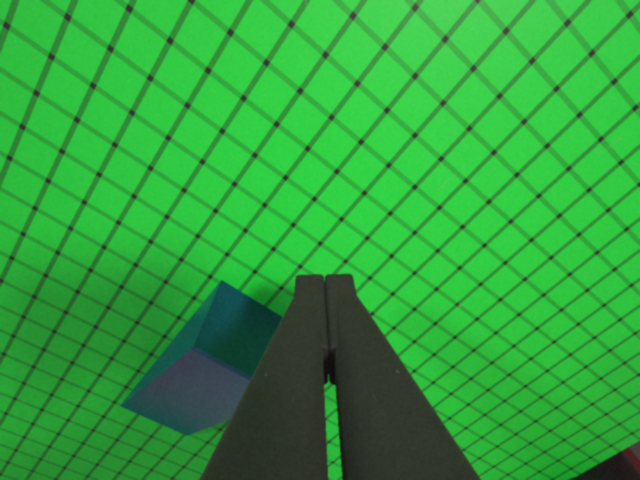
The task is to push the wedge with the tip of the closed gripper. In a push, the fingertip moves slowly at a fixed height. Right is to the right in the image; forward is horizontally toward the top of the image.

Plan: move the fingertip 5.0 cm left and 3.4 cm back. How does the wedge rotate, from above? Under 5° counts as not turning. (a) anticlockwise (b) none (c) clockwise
a

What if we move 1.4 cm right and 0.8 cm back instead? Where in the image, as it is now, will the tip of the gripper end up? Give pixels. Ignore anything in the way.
[365, 309]

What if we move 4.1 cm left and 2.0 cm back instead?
[209, 338]

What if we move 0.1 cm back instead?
[324, 293]

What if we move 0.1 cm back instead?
[324, 293]

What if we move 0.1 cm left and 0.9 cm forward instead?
[322, 267]

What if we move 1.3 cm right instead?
[363, 290]

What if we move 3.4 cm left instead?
[222, 292]
